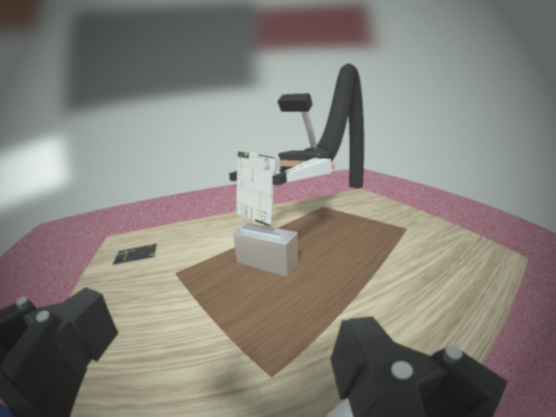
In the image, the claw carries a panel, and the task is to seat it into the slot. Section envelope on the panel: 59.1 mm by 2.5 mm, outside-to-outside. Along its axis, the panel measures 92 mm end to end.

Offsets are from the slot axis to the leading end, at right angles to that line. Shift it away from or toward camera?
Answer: Toward

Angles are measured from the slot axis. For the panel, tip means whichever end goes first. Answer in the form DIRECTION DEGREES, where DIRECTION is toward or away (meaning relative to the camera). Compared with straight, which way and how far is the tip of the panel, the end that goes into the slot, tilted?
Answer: away 4.4

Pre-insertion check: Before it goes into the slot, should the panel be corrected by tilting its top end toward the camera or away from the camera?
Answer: Its top end should be tilted 4.4° away from the camera.

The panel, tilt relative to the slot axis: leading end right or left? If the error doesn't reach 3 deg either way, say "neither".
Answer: Left

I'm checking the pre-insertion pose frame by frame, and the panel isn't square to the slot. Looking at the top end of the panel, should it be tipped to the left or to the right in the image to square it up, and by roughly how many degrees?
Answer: To the left, about 7.0°

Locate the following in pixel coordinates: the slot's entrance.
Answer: (260, 231)

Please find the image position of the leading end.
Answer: (253, 220)

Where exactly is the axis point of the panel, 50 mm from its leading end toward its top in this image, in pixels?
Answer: (254, 185)

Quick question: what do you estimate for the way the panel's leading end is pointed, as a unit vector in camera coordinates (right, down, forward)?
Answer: [-0.08, 0.91, 0.40]

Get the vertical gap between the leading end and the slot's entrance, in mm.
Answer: 11.6 mm

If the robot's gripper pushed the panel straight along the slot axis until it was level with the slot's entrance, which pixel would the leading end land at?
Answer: (254, 227)

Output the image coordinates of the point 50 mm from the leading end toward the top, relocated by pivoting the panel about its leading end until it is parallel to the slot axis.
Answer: (249, 185)
